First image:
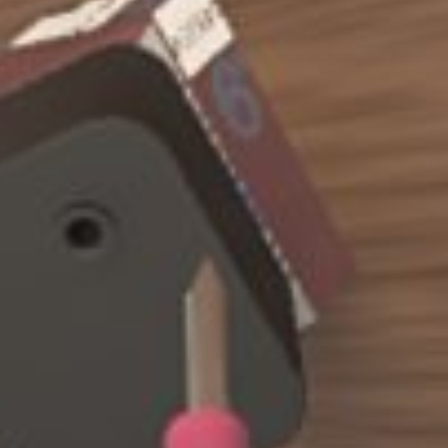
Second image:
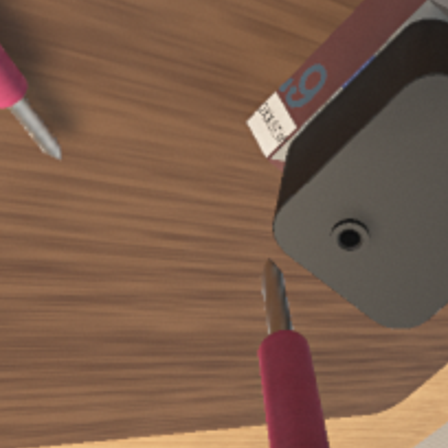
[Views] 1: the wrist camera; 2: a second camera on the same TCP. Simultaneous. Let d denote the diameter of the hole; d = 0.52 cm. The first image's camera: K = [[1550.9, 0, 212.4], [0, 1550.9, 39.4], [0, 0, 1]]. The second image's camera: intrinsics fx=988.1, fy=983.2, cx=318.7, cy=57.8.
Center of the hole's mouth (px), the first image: (84, 236)
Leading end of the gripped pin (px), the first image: (207, 260)
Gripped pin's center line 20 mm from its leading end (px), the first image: (207, 361)
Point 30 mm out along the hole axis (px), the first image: (68, 332)
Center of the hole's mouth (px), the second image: (349, 239)
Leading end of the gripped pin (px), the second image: (269, 259)
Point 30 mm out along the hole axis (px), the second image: (345, 315)
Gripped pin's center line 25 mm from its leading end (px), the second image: (279, 326)
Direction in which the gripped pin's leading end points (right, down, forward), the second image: [-0.13, -0.32, 0.94]
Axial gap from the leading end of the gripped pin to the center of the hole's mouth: 30 mm
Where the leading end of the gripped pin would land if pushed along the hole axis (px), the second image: (282, 189)
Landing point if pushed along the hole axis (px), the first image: (206, 173)
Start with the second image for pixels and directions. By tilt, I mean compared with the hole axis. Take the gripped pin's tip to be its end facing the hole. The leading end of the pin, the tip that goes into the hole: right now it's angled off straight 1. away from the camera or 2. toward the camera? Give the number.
1
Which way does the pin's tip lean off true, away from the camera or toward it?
Away
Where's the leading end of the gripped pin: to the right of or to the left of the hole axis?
Left
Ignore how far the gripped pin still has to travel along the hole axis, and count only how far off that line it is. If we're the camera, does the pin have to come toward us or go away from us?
away from us
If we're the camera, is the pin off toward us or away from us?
toward us
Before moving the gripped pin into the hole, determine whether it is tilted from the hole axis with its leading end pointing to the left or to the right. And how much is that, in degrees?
11° left
